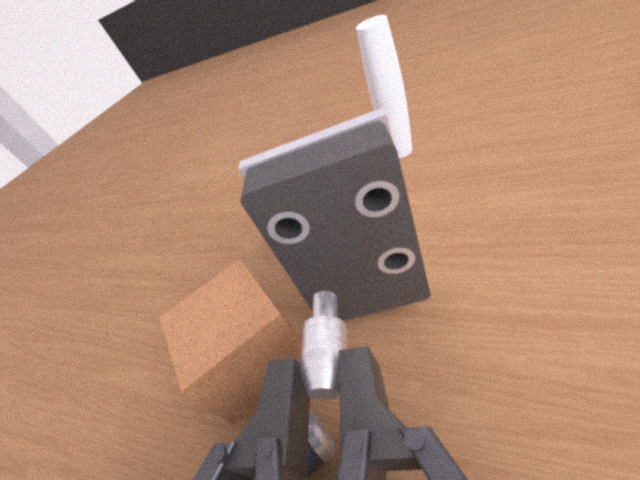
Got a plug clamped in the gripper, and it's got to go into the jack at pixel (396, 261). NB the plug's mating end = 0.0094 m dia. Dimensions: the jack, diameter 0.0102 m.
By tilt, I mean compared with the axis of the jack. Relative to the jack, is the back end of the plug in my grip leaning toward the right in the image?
No

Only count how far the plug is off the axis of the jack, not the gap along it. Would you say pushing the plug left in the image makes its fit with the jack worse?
Yes

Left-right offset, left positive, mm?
30.1 mm

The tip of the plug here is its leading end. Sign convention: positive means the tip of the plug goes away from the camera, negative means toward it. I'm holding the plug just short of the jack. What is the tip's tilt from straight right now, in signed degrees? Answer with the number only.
-3

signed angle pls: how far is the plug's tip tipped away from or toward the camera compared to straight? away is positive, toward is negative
-3°

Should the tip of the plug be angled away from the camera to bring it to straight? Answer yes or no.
yes

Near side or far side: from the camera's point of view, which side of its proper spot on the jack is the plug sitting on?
Far side

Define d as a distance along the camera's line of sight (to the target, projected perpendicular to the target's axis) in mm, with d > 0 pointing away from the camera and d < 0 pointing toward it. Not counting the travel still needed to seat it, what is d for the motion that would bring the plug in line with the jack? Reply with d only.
-1.5
